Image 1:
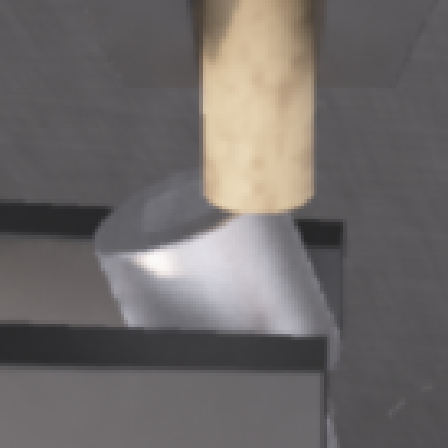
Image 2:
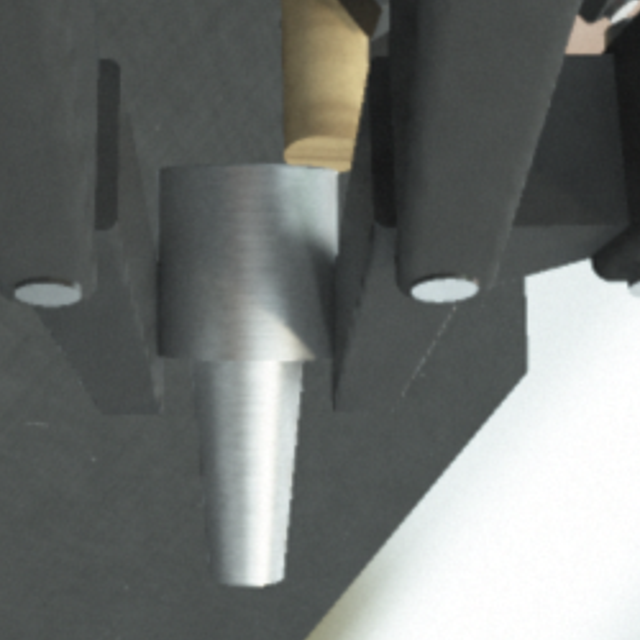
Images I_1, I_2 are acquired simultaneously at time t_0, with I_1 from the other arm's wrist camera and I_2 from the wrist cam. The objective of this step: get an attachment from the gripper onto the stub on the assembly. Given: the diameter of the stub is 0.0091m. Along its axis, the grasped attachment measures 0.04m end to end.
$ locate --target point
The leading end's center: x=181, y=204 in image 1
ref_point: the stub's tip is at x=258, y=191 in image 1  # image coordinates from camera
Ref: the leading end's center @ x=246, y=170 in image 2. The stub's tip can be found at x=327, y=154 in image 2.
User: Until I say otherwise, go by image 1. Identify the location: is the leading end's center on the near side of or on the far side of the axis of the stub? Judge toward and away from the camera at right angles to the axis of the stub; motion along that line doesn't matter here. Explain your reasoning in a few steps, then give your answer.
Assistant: Image 1: leading end at x=181, y=204, stub at x=258, y=191
Image 2: leading end at x=246, y=170, stub at x=327, y=154
Let g be the gap along the axis, d the offset away from image 1's camera, and s the offset to the right in image 1
s ≈ -6.7 mm
In image 1 it looks 1.2 mm out along the axis: 0.92 g - 0.4 d - 0.01 s = 1.2
In image 2 it looks -7.9 mm across the axis (right is positive): -0.98 d - 0.2 s = -7.9
Solving: g = 5.3 mm, d = 9.4 mm
=> far side
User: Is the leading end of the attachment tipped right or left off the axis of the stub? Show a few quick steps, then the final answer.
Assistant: Leading end at x=181, y=204
10 mm back along its center line: x=222, y=299
If it were straight, that would be at x=183, y=305
The difference has a component of 38.9 px right
At about 10.93 px/mm, that's 38.9 / 10.93 = 3.6 mm
Its tail end leans asin(3.6 / 10) = 21° that way, so its leading end points left
=> left
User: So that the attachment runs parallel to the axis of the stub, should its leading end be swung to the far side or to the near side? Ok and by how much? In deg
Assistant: 2 degrees to the near side
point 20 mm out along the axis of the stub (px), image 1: x=258, y=402
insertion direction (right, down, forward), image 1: [0.00, -0.95, -0.30]
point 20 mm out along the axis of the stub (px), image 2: x=333, y=338
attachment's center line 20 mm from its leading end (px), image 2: x=246, y=375
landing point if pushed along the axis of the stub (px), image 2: x=246, y=120
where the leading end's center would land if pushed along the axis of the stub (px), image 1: x=181, y=149
